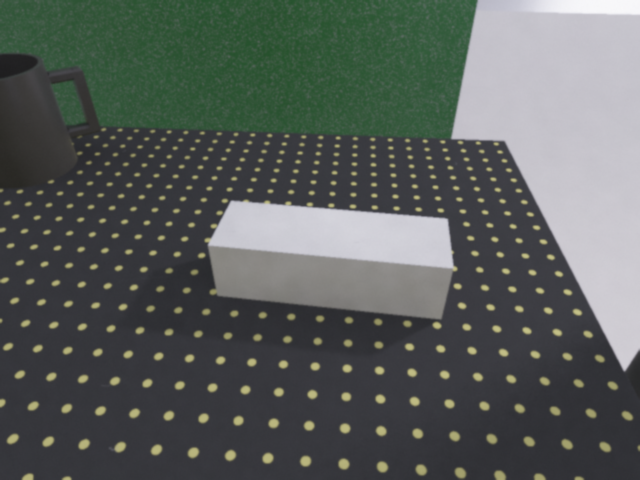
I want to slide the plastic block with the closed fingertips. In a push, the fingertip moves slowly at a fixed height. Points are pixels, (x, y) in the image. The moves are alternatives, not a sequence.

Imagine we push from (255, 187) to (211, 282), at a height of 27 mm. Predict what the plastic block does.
It slides, and turns counterclockwise by about 40° (seen from above).

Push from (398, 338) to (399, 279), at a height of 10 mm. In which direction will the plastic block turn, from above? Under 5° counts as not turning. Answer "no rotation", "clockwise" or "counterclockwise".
counterclockwise

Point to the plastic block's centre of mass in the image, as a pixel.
(331, 257)
